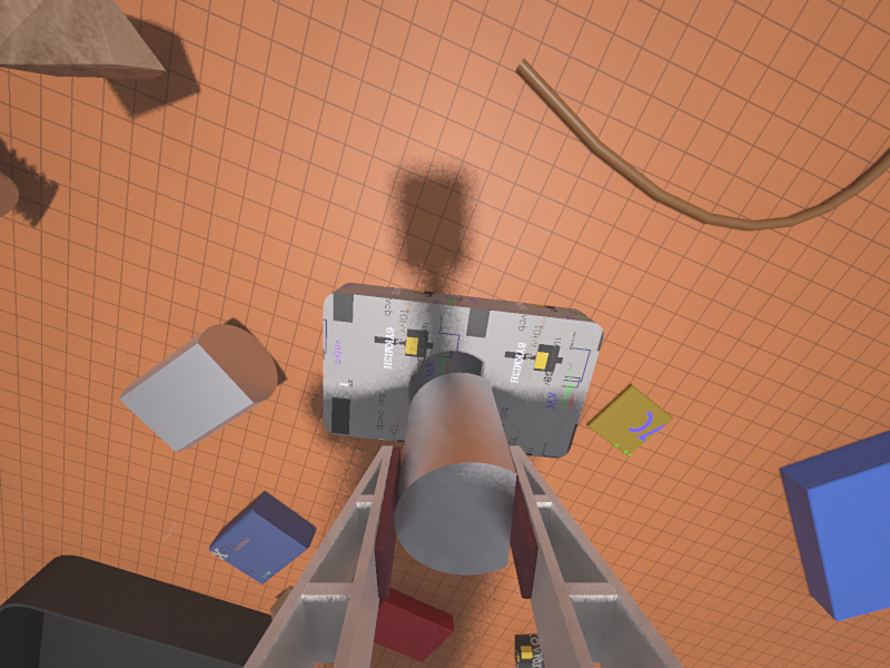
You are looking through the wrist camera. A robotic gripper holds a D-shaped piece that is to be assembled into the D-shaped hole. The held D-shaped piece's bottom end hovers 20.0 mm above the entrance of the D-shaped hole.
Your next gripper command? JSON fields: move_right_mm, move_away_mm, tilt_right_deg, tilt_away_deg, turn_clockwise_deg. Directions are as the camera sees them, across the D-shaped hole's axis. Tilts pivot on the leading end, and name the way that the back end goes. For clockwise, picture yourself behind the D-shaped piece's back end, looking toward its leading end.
{"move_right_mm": -2.1, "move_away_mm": 0.3, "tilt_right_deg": -1, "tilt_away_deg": -1, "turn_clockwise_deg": 7}
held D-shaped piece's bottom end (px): (458, 417)
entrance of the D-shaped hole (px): (452, 392)
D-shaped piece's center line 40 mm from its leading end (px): (466, 499)
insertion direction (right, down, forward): [0.02, -0.33, 0.94]
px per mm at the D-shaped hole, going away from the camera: 2.0
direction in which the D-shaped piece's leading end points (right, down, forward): [0.00, -0.34, 0.94]
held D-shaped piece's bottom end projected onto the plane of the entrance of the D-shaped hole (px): (456, 391)
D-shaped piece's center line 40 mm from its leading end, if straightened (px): (464, 498)
